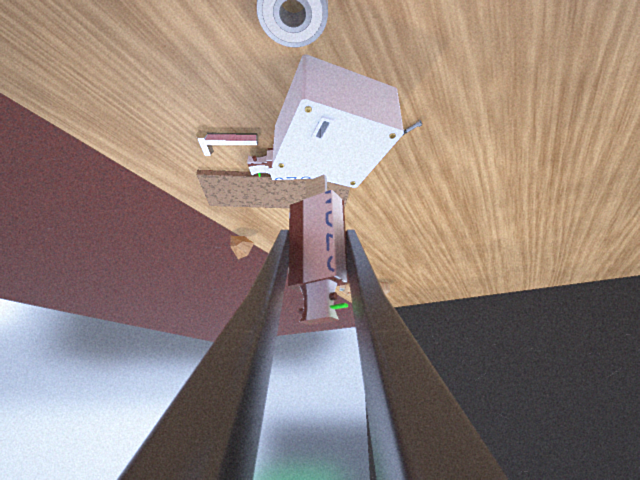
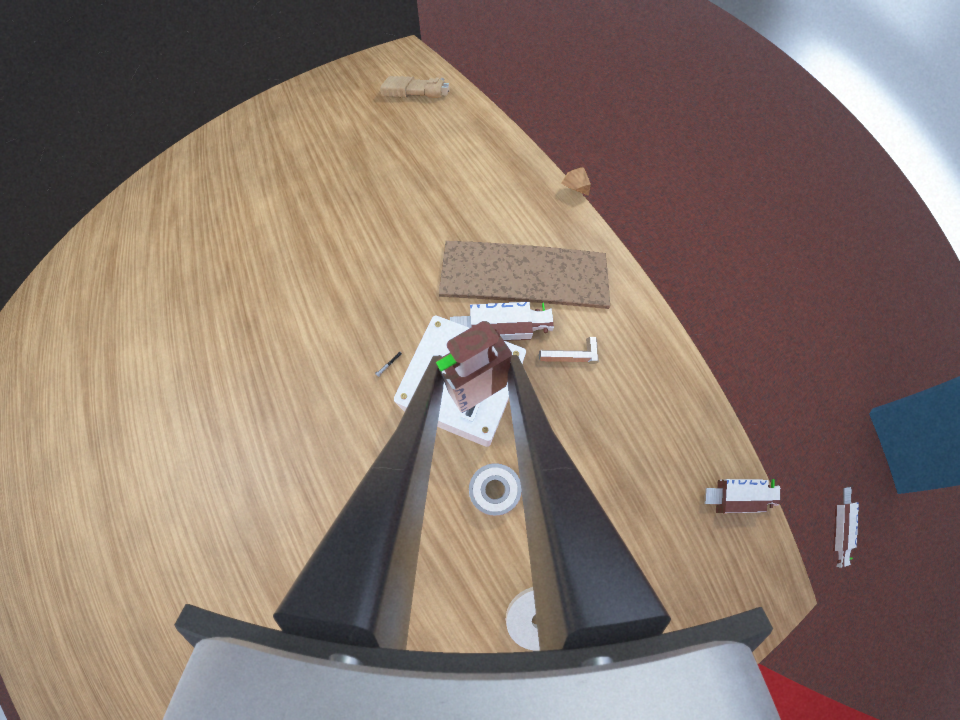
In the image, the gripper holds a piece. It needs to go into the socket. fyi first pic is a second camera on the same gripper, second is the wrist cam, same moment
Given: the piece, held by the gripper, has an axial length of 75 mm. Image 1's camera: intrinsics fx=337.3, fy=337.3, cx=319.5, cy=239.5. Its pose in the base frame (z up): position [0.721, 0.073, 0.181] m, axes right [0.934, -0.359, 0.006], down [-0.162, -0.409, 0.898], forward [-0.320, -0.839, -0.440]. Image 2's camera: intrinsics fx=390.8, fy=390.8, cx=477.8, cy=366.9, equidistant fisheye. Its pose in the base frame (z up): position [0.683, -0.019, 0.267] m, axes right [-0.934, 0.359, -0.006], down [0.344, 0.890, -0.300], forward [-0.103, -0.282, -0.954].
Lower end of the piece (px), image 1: [315, 178]
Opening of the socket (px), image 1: [322, 130]
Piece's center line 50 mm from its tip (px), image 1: [317, 267]
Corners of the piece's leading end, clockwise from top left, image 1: [305, 181], [324, 174], [326, 176], [307, 183]
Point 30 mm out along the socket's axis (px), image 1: [322, 172]
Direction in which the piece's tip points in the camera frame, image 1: [-0.02, -0.90, 0.43]
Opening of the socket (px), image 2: [472, 405]
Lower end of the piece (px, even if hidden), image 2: [478, 395]
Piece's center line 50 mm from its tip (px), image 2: [475, 365]
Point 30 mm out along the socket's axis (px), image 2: [471, 393]
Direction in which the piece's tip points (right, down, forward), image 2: [0.02, 0.31, 0.95]
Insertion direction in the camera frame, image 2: [0.01, 0.30, 0.95]
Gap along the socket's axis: 36 mm
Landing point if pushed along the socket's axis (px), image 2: [478, 409]
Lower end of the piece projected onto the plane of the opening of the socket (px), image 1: [315, 127]

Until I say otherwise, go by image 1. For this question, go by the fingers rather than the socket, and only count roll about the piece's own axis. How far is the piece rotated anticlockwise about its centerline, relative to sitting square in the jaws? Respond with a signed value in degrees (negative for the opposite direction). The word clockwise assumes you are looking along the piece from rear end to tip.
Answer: 32

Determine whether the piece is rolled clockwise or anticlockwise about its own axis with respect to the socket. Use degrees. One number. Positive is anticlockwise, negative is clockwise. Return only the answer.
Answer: -36

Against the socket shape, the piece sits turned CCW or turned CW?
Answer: CW

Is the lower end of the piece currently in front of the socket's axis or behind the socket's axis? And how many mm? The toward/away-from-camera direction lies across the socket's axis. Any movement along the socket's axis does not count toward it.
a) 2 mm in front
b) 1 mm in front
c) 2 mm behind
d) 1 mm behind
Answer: a

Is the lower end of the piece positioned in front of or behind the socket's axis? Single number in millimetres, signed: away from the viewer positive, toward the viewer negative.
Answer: -2
